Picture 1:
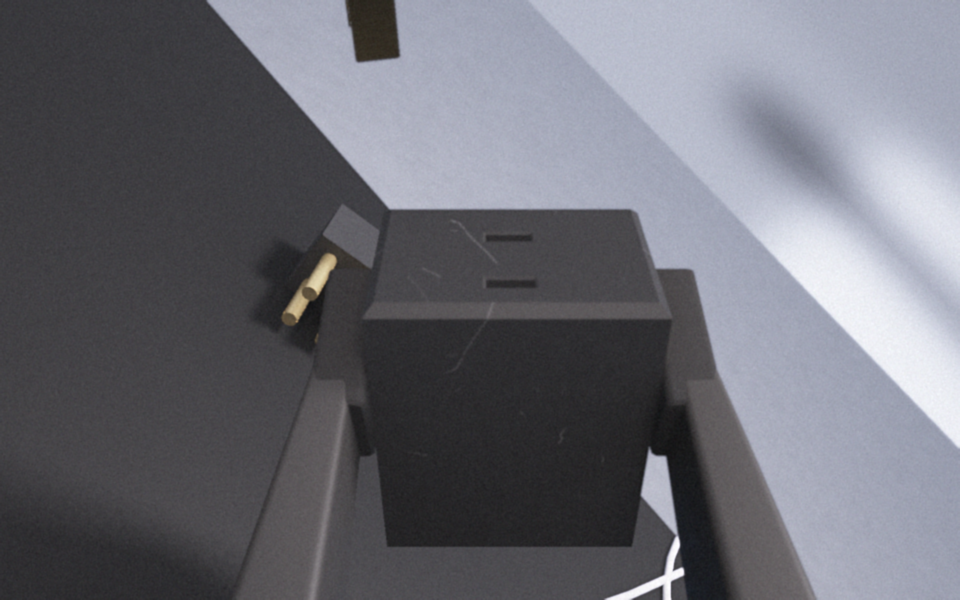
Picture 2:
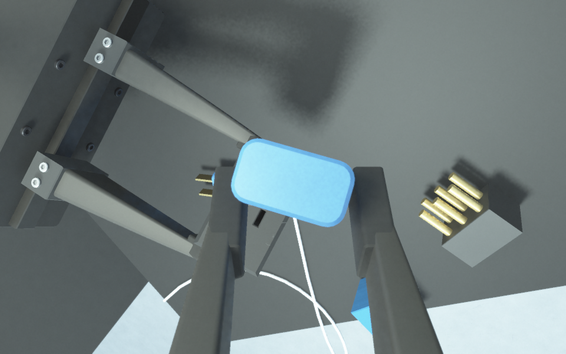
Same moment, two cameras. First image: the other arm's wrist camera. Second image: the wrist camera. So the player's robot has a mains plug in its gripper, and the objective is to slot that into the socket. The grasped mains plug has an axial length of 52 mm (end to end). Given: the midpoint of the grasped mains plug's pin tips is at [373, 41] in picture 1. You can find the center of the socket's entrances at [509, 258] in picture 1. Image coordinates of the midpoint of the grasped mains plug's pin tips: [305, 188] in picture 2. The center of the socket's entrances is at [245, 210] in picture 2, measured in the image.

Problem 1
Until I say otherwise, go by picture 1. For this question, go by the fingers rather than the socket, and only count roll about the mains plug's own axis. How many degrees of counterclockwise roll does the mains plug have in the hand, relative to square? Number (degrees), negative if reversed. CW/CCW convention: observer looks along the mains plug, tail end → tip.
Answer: -16
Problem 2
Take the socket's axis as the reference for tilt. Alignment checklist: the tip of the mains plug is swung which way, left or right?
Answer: right
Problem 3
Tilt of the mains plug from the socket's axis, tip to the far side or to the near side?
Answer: far side
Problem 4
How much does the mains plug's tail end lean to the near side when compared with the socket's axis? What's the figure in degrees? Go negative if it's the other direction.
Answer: 6
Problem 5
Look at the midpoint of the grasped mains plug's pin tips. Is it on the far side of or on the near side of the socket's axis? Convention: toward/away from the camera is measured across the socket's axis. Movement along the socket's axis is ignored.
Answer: far side
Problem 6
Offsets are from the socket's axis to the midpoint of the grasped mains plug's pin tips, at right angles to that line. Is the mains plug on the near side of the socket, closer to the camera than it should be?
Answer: No
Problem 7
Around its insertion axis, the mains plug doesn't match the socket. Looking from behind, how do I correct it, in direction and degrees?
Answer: Clockwise by 12°
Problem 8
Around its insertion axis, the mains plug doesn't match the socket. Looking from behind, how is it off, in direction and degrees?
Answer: Counter-clockwise by 12°
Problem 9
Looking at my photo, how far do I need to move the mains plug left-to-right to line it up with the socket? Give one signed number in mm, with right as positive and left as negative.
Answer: +19.1 mm
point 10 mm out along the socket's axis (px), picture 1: [510, 198]
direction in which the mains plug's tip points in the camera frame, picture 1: [0.02, 0.75, 0.66]
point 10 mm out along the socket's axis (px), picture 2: [242, 212]
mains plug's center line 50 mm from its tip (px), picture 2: [292, 182]
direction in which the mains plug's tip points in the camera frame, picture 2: [0.11, 0.05, 0.99]
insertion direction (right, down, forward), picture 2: [0.04, -0.02, 1.00]
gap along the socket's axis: 27.1 mm
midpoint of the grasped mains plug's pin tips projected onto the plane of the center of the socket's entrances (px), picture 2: [305, 186]
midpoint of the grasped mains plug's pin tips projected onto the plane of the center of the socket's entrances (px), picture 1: [386, 204]
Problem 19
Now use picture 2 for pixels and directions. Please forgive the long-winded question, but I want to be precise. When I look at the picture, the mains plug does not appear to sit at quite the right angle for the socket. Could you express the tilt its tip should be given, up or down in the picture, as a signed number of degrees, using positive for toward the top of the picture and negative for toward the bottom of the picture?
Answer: +4°
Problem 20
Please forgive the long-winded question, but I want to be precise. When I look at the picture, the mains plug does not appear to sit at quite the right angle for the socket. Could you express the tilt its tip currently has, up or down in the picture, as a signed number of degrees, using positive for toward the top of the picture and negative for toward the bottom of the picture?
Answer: -4°
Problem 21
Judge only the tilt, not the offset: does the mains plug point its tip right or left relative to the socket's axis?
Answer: right
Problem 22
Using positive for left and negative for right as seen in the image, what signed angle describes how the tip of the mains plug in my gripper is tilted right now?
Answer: -4°
